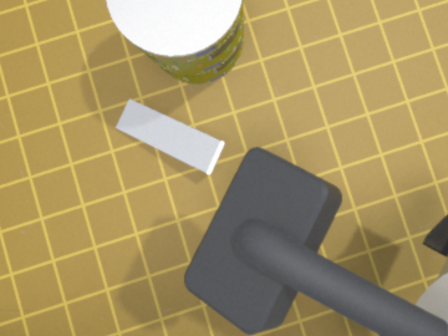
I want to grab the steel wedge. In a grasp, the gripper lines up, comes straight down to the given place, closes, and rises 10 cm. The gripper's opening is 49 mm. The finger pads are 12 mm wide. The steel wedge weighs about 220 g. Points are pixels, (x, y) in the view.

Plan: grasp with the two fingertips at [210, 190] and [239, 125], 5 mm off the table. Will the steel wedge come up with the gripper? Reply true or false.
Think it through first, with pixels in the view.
Way in: clear.
The fingers overlap it by 25 mm from their tips.
Width at the pads: 21 mm
Once gripped, the pads press on it head-on.
Weight: about 220 g
Center of mass: [182, 141], 27 mm horizontally from the middle of where it's gripped
The pads can hold that.
Answer: true
